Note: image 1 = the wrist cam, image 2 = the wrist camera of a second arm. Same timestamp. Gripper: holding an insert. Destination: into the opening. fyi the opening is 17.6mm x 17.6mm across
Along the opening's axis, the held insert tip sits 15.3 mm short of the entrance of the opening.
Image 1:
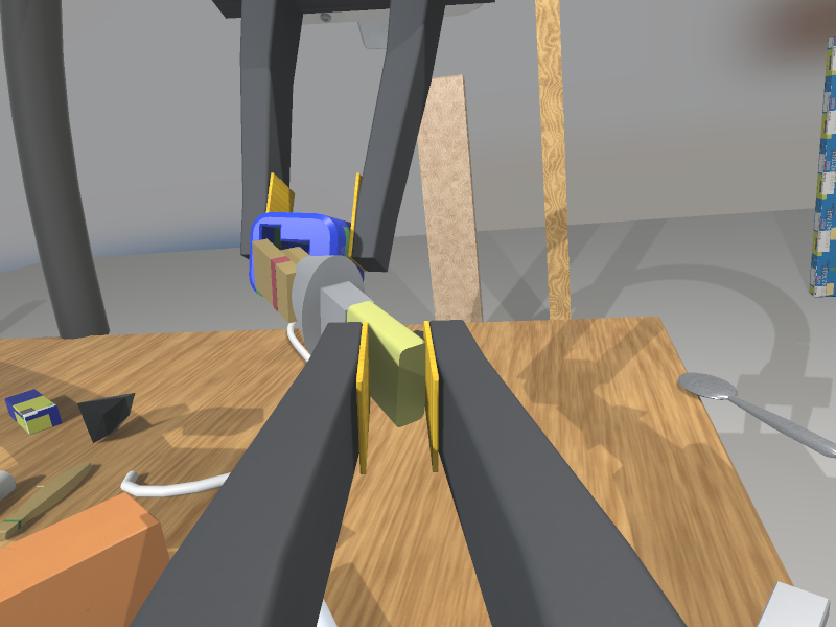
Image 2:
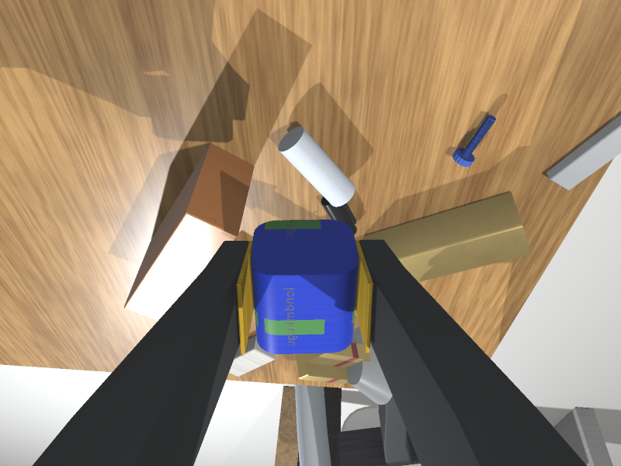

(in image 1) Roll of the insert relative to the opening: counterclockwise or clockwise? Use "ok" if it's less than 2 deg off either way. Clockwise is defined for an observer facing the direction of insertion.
Counterclockwise
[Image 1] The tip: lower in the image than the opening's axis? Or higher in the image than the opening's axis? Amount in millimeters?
Lower, 2.5 mm
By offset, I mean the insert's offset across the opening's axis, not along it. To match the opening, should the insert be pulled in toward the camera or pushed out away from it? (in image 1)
Pushed out
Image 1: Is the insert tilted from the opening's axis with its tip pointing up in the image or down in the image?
Up
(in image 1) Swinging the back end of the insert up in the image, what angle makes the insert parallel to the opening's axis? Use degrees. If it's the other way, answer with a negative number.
+20
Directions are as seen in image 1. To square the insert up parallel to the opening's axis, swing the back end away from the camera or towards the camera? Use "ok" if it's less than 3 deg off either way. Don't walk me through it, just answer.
Away
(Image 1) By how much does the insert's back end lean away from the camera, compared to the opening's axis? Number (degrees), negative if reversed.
-52
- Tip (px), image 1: x=276, y=259
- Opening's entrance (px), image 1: x=284, y=252
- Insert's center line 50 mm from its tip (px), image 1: x=354, y=332
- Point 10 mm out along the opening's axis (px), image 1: x=271, y=251
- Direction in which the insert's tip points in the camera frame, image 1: [-0.57, -0.44, 0.70]
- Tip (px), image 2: x=309, y=352
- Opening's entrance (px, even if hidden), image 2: x=297, y=327
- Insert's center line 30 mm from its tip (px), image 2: x=361, y=359
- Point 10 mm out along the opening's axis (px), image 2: x=297, y=347
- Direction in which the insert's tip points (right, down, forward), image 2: [-0.71, -0.28, -0.65]
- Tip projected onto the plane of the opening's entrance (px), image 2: x=310, y=321
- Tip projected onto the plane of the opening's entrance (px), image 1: x=295, y=260
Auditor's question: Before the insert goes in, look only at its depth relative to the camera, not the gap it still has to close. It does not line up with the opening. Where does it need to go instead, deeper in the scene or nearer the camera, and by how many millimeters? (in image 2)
Nearer the camera, 2.8 mm
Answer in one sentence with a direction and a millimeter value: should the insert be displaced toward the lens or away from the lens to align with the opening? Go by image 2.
It should be displaced 2.8 mm toward the lens.
